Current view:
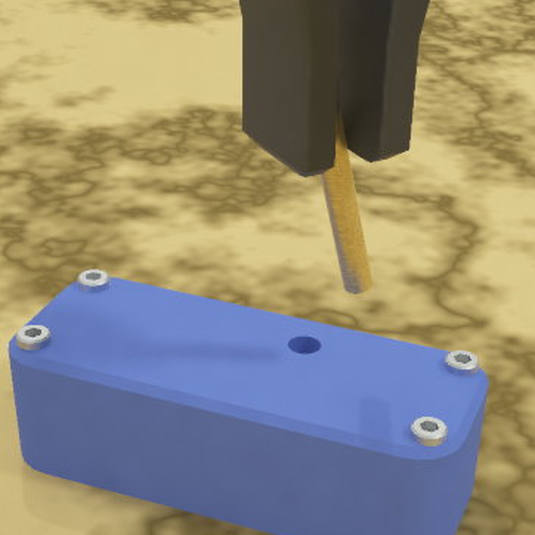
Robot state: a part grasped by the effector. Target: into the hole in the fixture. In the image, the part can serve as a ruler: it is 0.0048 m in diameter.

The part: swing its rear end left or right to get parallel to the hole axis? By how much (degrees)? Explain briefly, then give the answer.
Bottom at [358, 283]
20 mm back along its center line: [338, 184]
If it were straight, that would be at [365, 169]
The difference has a component of 27.0 px left
At about 6.56 px/mm, that's 27.0 / 6.56 = 4.1 mm
Its rear end leans asin(4.1 / 20) = 12° that way, so its bottom points right
So: Right, 12 deg

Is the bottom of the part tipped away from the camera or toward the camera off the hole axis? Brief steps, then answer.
If it were straight, the part would be seen about 61° from end-on
It's seen about 50° from end-on
Its rear end leans 61 - 50 = 11° toward the camera, so its bottom points away from the camera
So: Away

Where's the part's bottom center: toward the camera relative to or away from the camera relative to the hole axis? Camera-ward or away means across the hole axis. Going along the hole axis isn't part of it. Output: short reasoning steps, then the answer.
Bottom at [358, 283], hole at [304, 344]
Gap along the axis ≈ 16.8 mm
Pushed straight in, it lands at [352, 370]
Its miss has a component of 22.4 px toward the camera
Scale that way ≈ 3.11 px/mm
Offset = 22.4 / 3.11 = 7.2 mm
So: Toward

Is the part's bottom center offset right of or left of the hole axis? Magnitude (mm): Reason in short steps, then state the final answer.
Bottom at [358, 283], hole at [304, 344]
Gap along the axis ≈ 16.8 mm
Pushed straight in, it lands at [352, 370]
Its miss has a component of 48.9 px right
Scale that way ≈ 5.76 px/mm
Offset = 48.9 / 5.76 = 8.5 mm
So: Right, 8.5 mm
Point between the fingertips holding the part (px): [324, 151]
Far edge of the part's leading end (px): [357, 274]
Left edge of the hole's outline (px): [287, 344]
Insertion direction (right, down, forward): [-0.06, 0.81, 0.59]
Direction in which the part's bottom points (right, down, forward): [0.15, 0.67, 0.73]
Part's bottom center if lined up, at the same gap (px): [307, 260]
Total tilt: 17 deg
